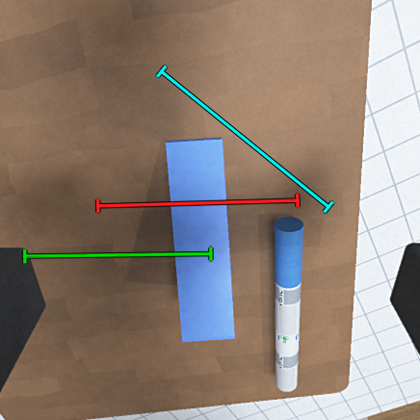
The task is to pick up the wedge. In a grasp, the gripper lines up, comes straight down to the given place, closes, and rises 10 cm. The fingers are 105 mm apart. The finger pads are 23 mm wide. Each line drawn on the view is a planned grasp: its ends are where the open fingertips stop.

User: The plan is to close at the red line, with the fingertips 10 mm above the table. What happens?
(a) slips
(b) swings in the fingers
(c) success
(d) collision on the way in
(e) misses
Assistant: c
